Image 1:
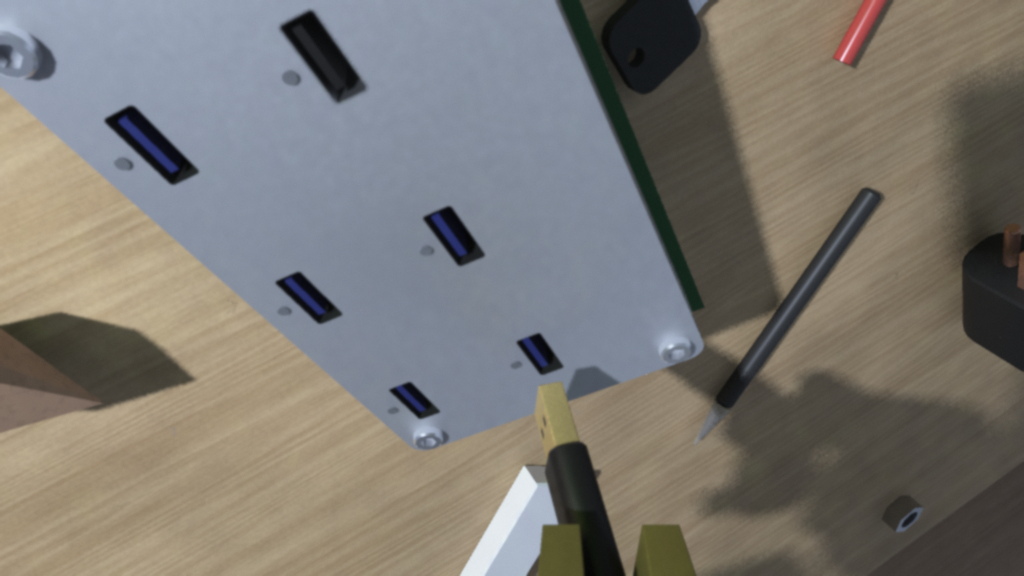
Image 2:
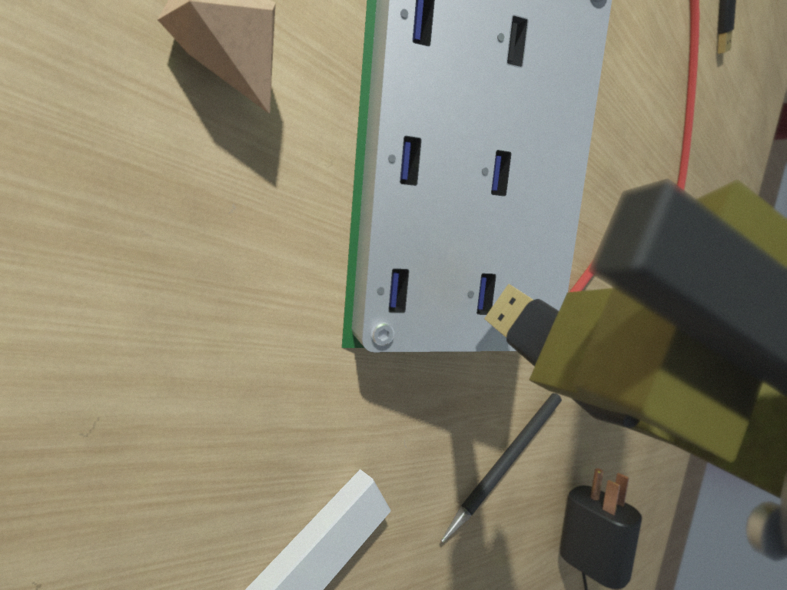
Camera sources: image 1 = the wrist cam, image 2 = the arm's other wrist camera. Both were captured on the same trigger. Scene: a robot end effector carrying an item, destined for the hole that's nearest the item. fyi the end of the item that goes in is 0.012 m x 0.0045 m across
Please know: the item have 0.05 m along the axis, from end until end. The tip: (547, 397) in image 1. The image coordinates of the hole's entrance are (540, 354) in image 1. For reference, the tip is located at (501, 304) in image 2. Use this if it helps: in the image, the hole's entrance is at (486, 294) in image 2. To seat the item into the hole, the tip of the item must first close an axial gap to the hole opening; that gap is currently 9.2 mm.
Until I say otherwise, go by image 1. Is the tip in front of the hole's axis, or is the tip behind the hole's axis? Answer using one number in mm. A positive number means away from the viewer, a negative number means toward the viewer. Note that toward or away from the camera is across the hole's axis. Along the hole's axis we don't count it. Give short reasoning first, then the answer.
Image 1: tip at (547, 397), hole at (540, 354)
Image 2: tip at (501, 304), hole at (486, 294)
Let g be the gap along the axis, d the offset away from image 1's camera, and s the offset to the right in image 1
s ≈ 0.0 mm
In image 1 it looks 8.0 mm out along the axis: 0.79 g + 0.62 d = 8.0
In image 2 it looks 1.3 mm across the axis (down is positive): 1.0 d + 0.03 s = 1.3
Solving: g = 9.1 mm, d = 1.3 mm
Answer: 1.3
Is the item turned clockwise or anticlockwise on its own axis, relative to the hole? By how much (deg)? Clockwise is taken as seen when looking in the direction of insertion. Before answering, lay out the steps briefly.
Across its tip, its midline runs from (535, 399) to (559, 395)
Matched to the hole, that would run from (536, 401) to (558, 392)
So it's rolled about 25° clockwise
Answer: 25° clockwise
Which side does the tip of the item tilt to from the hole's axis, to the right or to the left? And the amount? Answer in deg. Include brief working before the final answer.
Tip at (547, 397)
30 mm back along its center line: (593, 559)
If it were straight, that would be at (574, 552)
The difference has a component of 18.0 px to the right
At about 6.19 px/mm, that's 18.0 / 6.19 = 2.9 mm
Its tail end leans asin(2.9 / 30) = 6° that way, so its tip points to the left
Answer: 6° left
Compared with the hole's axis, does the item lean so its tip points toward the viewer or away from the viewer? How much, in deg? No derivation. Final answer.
11° toward
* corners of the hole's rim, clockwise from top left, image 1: (515, 341), (539, 332), (564, 367), (541, 375)
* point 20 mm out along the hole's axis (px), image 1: (555, 443)
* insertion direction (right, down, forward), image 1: [-0.11, -0.72, 0.69]
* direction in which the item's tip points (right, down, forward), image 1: [-0.22, -0.81, 0.54]
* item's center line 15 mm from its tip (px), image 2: (532, 327)
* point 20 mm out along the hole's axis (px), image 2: (525, 307)
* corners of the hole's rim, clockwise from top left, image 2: (481, 273), (496, 273), (491, 315), (476, 314)
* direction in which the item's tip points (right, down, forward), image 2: [-0.32, -0.38, 0.87]
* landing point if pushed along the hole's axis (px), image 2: (484, 298)
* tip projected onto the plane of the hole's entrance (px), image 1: (541, 358)
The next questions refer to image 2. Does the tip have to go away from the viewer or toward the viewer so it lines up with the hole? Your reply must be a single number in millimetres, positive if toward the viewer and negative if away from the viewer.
0.0
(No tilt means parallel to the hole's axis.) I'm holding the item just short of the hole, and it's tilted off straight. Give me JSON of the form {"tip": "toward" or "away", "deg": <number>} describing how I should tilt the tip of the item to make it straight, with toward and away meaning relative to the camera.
{"tip": "away", "deg": 5}
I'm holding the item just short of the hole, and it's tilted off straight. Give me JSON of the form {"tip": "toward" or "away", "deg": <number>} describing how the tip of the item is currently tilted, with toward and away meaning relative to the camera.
{"tip": "toward", "deg": 5}
